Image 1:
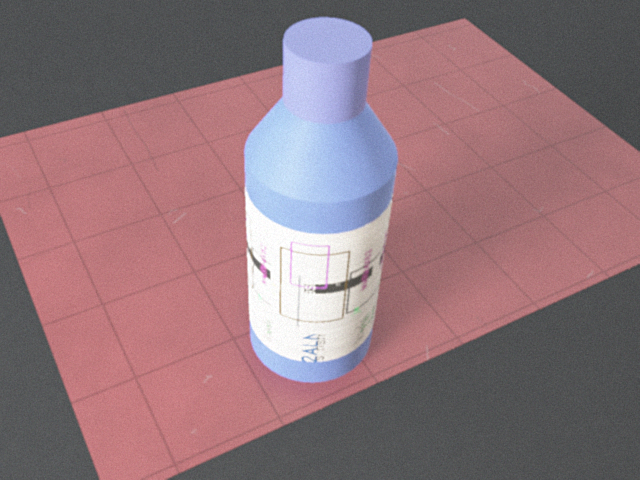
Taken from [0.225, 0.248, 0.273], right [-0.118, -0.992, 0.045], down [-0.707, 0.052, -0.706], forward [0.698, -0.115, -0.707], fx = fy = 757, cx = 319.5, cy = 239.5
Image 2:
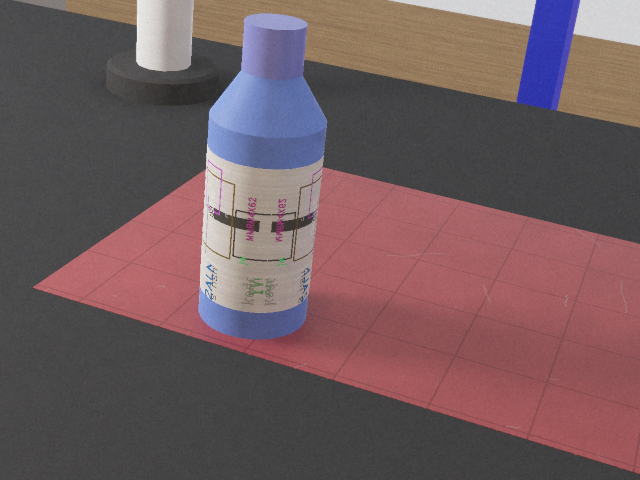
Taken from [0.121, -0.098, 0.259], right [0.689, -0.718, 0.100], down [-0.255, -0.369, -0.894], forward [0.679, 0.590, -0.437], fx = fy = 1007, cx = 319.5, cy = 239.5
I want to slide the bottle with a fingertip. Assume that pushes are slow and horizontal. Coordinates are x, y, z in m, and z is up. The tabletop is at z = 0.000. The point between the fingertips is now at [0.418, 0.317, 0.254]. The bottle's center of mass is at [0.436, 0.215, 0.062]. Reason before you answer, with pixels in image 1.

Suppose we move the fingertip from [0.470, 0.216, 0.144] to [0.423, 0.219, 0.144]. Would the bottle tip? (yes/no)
Center of mass: [316, 234]
Path: [312, 1] to [319, 75]
The push is 0.144 m up, and the edge of the base is 0.027 m past the center of mass.
Tipping takes table friction over about 0.2, and most tables have more.
Answer: yes
